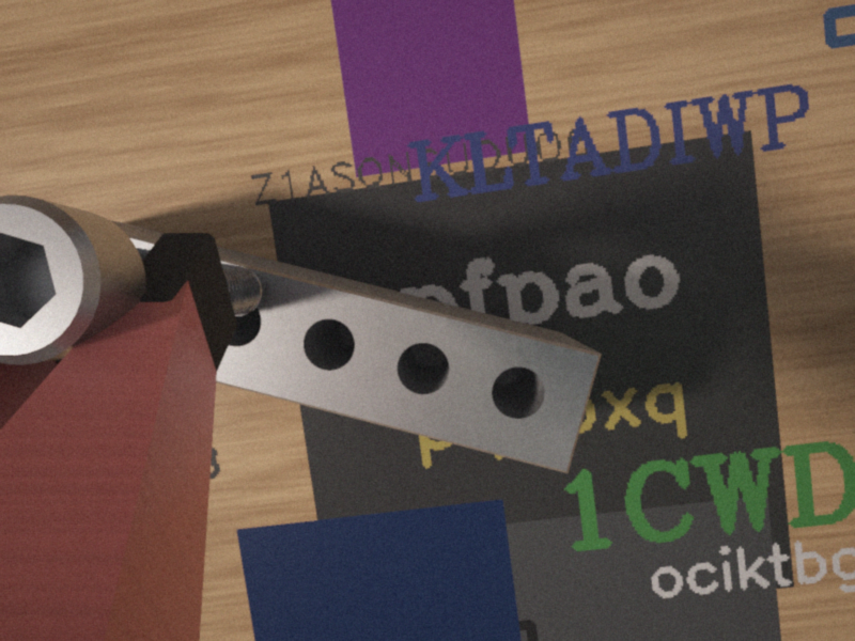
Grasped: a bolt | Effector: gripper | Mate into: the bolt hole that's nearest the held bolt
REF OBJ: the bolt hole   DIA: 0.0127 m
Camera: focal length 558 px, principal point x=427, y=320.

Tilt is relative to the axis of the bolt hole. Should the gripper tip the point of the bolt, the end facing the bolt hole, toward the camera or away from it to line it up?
Toward the camera

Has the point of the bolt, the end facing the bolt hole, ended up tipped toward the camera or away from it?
Away from it

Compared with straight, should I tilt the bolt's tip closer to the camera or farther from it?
Closer to the camera.

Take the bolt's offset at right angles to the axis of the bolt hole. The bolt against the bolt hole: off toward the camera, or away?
toward the camera

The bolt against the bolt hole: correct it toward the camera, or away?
away

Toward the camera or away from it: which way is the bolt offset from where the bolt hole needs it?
Toward

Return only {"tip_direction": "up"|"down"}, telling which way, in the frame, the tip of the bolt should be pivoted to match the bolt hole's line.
{"tip_direction": "up"}

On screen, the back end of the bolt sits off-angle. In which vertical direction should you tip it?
Down

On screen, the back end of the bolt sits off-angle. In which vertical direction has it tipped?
Up

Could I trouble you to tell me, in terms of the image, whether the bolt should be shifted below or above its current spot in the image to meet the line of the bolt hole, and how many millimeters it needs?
Below, 7.0 mm

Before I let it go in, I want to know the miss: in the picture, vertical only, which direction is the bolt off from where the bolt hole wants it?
Up
